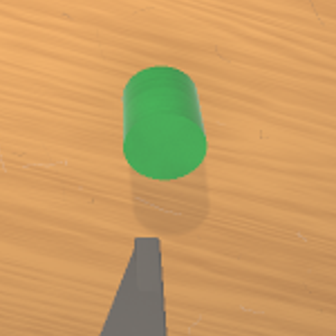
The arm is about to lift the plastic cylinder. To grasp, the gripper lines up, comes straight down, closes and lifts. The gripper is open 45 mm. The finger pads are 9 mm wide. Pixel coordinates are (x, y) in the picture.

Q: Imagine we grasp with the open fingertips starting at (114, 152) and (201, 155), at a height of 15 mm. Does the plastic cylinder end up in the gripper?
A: No
